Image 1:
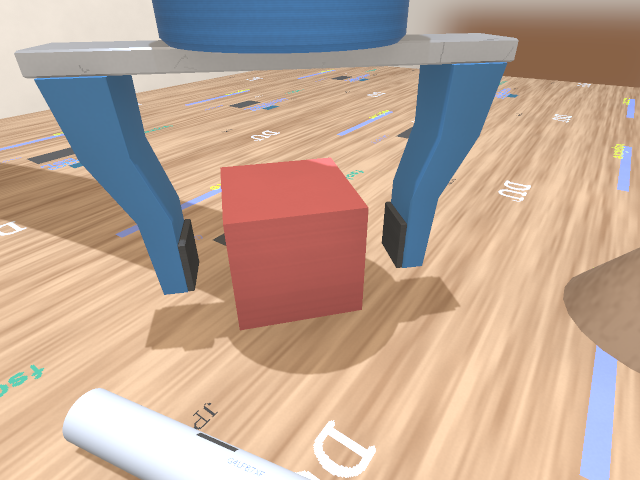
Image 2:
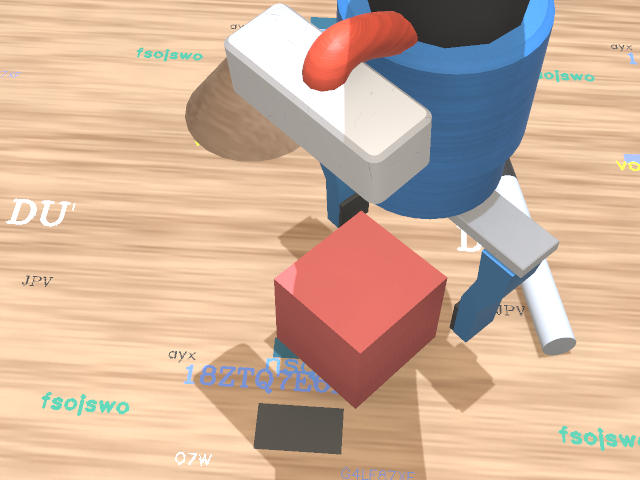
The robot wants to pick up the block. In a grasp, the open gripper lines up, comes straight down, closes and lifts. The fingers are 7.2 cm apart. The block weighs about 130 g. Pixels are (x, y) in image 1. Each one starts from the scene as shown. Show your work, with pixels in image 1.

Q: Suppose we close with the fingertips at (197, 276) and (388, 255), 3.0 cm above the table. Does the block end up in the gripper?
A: Way in: clear.
The fingers overlap it by 1.9 cm from their tips.
Width at the pads: 5.2 cm
Once gripped, the pads press on it head-on.
Weight: about 130 g
Center of mass: (289, 236), 2.6 cm horizontally from the middle of where it's gripped
The pads can hold that.
Answer: Yes.

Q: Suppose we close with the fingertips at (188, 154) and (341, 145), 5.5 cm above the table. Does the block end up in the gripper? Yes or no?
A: Way in: clear.
Between the pads: nothing. They close 0.5 cm short of it.
Answer: No

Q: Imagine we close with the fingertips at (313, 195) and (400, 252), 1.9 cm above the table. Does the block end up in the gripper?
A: Way in: clear.
The fingers overlap it by 3.1 cm from their tips.
They only catch its edge, so the first finger pushes it aside.
Answer: No

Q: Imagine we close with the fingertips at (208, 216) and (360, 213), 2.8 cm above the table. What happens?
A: Way in: clear.
The fingers overlap it by 2.2 cm from their tips.
Width at the pads: 5.6 cm
Once gripped, the pads press on it about 5° from head-on.
Weight: about 130 g
Center of mass: (289, 236), 1.6 cm horizontally from the middle of where it's gripped
The pads can hold that.
Answer: It's held firmly, and lifts cleanly.

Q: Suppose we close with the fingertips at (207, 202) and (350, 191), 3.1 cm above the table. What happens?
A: Way in: clear.
The fingers overlap it by 1.9 cm from their tips.
Width at the pads: 5.2 cm
Once gripped, the pads press on it head-on.
Weight: about 130 g
Center of mass: (289, 236), 2.6 cm horizontally from the middle of where it's gripped
The pads can hold that.
Answer: It's held firmly, and lifts cleanly.

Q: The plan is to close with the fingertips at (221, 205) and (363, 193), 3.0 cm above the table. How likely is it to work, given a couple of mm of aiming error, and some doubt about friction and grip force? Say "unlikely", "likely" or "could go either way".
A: Way in: clear.
The fingers overlap it by 2.0 cm from their tips.
Width at the pads: 5.2 cm
Once gripped, the pads press on it head-on.
Weight: about 130 g
Center of mass: (289, 236), 2.6 cm horizontally from the middle of where it's gripped
The pads can hold that.
Answer: likely

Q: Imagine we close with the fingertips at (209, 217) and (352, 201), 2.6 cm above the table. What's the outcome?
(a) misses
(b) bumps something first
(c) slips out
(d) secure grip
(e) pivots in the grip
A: Way in: clear.
The fingers overlap it by 2.4 cm from their tips.
Width at the pads: 5.2 cm
Once gripped, the pads press on it head-on.
Weight: about 130 g
Center of mass: (289, 236), 2.5 cm horizontally from the middle of where it's gripped
The pads can hold that.
Answer: d

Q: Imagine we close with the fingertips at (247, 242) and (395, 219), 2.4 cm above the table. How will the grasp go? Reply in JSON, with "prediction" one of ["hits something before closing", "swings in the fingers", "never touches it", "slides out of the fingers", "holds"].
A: Way in: a finger hits the block at (239, 197).
Answer: {"prediction": "hits something before closing"}
